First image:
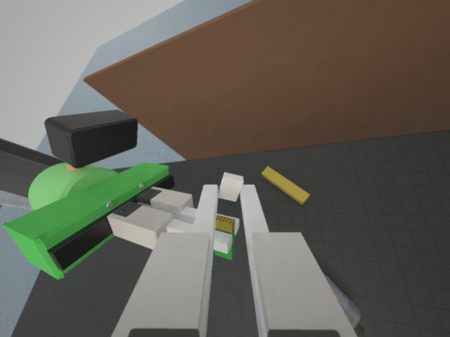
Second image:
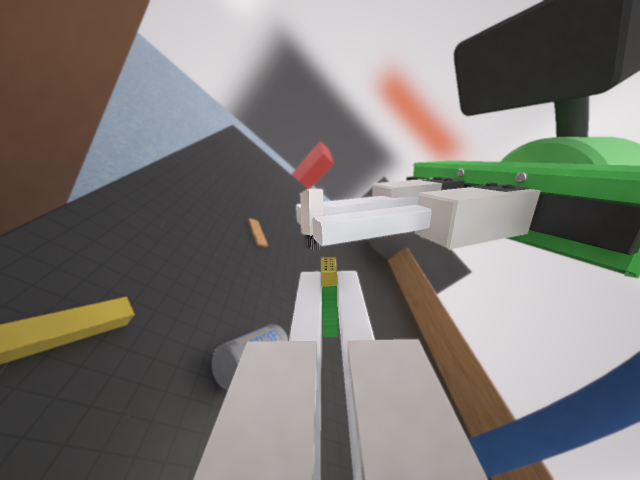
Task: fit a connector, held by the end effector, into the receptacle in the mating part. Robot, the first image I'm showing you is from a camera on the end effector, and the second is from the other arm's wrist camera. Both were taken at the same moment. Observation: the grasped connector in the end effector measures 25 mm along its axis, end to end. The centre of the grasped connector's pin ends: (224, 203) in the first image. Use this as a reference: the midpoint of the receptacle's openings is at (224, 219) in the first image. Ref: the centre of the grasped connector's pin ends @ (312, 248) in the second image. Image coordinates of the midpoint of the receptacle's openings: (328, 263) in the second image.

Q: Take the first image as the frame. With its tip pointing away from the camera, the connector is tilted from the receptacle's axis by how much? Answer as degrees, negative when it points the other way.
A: 6

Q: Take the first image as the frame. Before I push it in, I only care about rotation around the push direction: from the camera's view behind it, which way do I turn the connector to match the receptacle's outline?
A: Clockwise

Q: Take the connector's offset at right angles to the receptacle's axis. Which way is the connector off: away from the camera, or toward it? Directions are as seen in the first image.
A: away

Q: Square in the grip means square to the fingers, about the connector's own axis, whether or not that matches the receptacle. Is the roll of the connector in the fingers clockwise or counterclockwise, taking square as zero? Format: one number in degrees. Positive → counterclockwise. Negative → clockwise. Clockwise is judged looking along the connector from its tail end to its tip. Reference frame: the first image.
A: -1

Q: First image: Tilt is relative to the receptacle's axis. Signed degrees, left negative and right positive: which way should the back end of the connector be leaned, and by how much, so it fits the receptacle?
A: -15°

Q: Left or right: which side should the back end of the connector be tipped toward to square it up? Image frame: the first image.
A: Left
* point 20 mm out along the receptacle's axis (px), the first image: (223, 196)
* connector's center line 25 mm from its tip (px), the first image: (233, 176)
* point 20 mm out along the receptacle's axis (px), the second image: (327, 222)
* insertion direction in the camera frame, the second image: [0.03, 0.93, 0.35]
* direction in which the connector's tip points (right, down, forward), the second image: [0.03, 1.00, 0.08]
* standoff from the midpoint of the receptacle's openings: 9 mm
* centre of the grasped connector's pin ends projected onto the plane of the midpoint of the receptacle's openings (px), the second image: (313, 266)
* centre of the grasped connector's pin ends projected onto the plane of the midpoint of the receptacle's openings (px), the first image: (224, 212)

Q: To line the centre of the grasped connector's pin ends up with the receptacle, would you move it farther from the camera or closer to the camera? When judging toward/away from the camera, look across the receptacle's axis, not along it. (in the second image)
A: farther

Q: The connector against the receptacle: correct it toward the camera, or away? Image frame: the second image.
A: away
